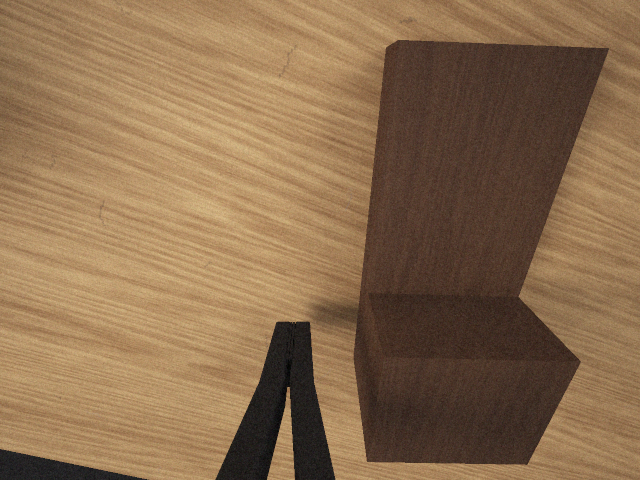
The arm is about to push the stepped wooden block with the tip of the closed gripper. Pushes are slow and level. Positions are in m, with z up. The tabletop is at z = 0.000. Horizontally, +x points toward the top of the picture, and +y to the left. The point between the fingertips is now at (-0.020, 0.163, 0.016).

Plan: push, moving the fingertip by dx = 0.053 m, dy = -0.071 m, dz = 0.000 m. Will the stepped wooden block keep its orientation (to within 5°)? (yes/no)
no
